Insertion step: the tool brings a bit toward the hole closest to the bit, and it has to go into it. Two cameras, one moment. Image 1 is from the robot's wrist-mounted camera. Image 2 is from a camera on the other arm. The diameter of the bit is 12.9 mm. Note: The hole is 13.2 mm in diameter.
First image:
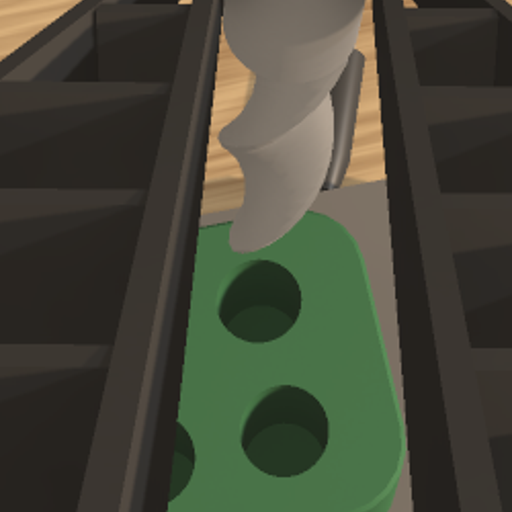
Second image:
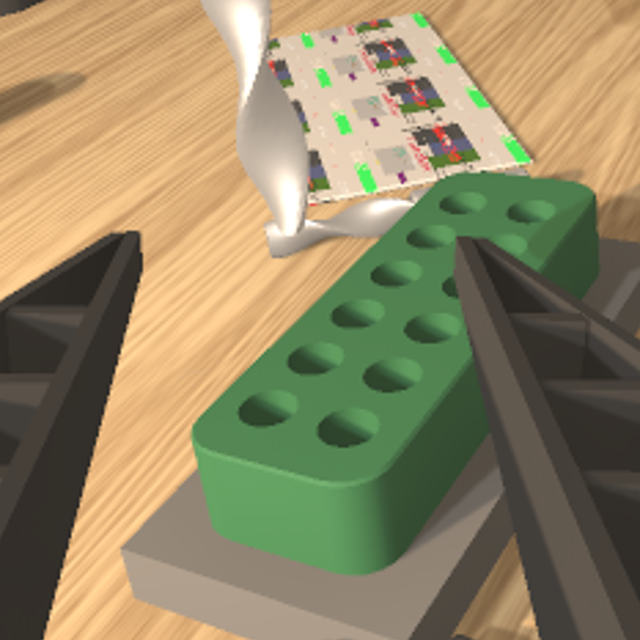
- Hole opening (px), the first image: [259, 300]
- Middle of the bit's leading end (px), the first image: [266, 212]
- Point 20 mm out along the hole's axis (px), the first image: [256, 254]
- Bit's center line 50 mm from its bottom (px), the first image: [290, 24]
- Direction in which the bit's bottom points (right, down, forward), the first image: [-0.09, 0.53, 0.85]
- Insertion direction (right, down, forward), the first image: [-0.03, 0.55, 0.84]
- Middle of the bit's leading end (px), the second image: [289, 219]
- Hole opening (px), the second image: [348, 427]
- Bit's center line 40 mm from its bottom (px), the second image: [241, 22]
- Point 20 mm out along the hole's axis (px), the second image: [334, 346]
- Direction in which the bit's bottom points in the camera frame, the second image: [0.20, 0.85, 0.48]
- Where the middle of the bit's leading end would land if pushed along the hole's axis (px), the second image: [325, 424]
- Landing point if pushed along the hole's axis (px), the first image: [269, 331]
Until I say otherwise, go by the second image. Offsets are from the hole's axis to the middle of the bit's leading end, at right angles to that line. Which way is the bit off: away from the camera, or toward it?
away
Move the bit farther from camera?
No
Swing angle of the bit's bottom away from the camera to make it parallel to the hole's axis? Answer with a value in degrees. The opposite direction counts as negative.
-1
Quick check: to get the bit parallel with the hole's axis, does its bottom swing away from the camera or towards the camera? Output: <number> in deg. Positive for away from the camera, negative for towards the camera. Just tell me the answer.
-1
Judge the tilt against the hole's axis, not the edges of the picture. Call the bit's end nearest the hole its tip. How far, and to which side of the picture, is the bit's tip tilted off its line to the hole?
3° to the right
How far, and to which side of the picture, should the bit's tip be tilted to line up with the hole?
3° to the left
